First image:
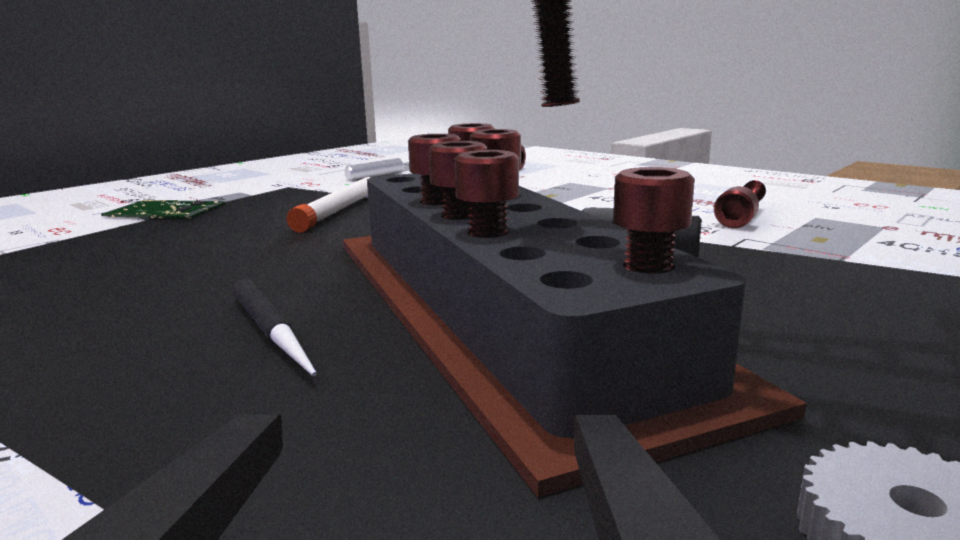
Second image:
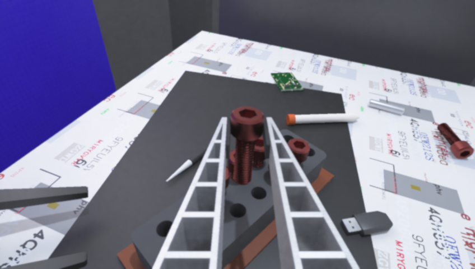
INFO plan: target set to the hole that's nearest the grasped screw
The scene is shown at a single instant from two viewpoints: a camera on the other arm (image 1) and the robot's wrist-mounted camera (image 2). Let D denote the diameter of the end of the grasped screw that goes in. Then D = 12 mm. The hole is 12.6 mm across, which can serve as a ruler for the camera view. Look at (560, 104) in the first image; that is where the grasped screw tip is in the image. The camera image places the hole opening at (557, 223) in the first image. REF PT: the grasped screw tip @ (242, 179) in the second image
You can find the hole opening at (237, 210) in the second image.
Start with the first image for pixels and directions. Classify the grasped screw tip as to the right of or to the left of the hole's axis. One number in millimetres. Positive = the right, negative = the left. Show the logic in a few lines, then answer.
Leading end at (560, 104), hole at (557, 223)
Gap along the axis ≈ 35.9 mm
Pushed straight in, it lands at (558, 222)
Its miss has a component of 1.6 px to the right
Scale that way ≈ 3.22 px/mm
Offset = 1.6 / 3.22 = 0.5 mm
Answer: +0.5
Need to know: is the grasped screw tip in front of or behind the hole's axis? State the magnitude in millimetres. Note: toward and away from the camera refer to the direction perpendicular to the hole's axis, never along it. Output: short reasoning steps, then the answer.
The first image: leading end at (560, 104), hole at (557, 223)
The second image: leading end at (242, 179), hole at (237, 210)
Let g be the gap along the axis, d the offset away from the first image's camera, and s the offset to the right in the first image
s ≈ 0.5 mm
In the first image it looks 34.9 mm out along the axis: 0.97 g + 0.25 d = 34.9
In the second image it looks 0.7 mm across the axis (right is positive): 0.93 d + 0.36 s = 0.7
Solving: g = 35.8 mm, d = 0.6 mm
Answer: 0.6 mm behind
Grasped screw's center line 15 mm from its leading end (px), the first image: (556, 51)
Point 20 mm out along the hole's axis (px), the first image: (558, 158)
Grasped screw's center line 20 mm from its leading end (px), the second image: (244, 155)
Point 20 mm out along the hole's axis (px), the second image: (239, 193)
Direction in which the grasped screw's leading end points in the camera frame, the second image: [-0.05, 0.82, 0.57]
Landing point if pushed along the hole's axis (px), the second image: (238, 210)
